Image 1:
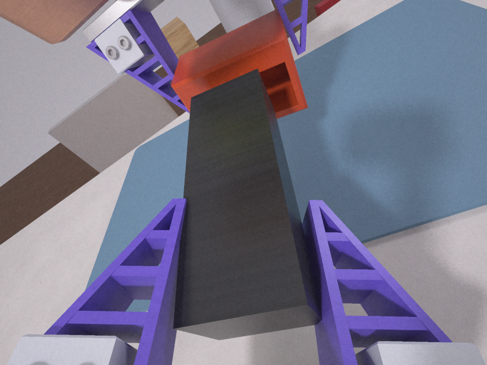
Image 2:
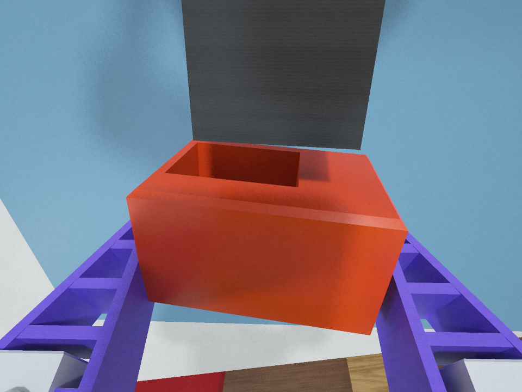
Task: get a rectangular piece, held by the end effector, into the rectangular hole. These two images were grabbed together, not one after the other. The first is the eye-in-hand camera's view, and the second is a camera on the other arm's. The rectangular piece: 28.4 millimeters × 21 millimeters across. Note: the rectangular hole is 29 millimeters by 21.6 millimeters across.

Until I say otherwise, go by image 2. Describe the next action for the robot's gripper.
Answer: Swing the rectangular piece's back end 2° right and 4° closer to the camera, pivoting on its tip. Move the rectangular piece 8 mm left and 9 mm farther from the camera. Then push it straight in.

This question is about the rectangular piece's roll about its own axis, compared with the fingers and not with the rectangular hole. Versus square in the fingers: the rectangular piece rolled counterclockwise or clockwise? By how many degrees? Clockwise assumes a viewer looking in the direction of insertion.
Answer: counterclockwise, 23°
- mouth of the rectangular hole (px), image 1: x=260, y=96
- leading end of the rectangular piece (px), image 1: x=234, y=104
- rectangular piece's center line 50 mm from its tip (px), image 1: x=243, y=205
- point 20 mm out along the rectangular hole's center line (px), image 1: x=263, y=124
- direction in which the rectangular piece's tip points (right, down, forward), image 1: [-0.08, -0.78, 0.62]
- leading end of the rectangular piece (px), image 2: x=279, y=131
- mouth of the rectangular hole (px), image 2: x=240, y=161
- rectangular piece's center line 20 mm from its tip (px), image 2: x=284, y=15
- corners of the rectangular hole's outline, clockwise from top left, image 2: x=164, y=172, x=197, y=142, x=300, y=152, x=298, y=187
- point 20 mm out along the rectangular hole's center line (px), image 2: x=241, y=72
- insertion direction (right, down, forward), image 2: [-0.05, 0.88, 0.48]
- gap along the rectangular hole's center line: 10 mm
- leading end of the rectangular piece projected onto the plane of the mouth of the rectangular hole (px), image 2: x=275, y=177
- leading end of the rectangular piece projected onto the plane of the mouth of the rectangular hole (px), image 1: x=234, y=91
